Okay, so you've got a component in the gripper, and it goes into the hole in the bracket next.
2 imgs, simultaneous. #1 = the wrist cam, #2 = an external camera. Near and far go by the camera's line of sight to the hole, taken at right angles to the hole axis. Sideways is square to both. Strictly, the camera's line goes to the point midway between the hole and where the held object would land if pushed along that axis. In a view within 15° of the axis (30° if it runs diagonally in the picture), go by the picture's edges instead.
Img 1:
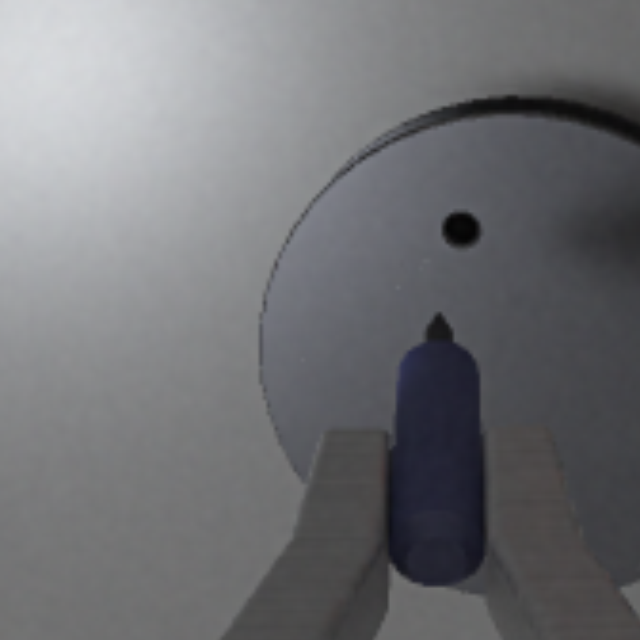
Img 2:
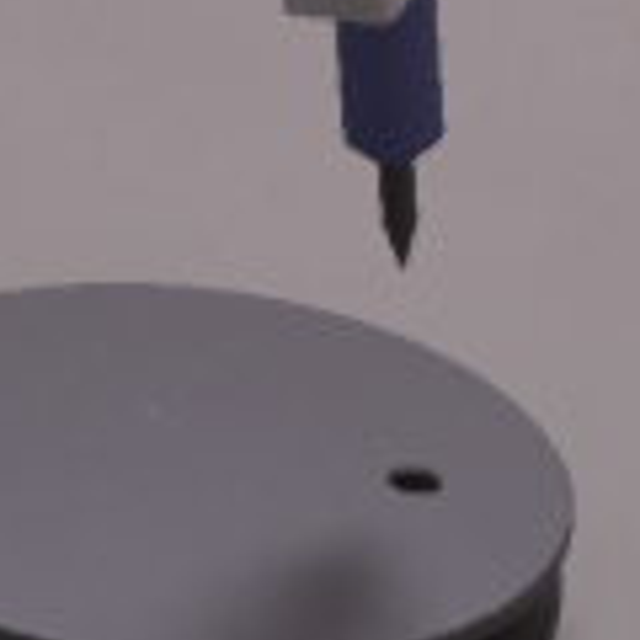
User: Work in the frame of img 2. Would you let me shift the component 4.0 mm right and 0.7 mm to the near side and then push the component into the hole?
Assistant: No. Tilt the component's back end 9.2° right and 6.3° to the far side, pivoting on its tip. Then make that move, and slide it straight in.
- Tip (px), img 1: [439, 313]
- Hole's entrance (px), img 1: [461, 230]
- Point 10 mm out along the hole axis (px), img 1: [451, 251]
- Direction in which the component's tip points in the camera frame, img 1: [-0.01, -0.61, 0.80]
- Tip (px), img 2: [403, 267]
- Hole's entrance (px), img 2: [414, 480]
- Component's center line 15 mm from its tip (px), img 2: [394, 143]
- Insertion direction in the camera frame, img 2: [-0.02, 0.88, 0.48]
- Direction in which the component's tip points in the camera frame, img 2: [0.16, 0.83, 0.54]
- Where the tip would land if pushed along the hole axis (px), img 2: [377, 472]
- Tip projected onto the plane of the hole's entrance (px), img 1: [464, 255]

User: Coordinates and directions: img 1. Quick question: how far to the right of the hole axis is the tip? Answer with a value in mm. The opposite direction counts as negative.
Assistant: 2.0

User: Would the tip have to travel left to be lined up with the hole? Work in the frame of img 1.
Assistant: Yes
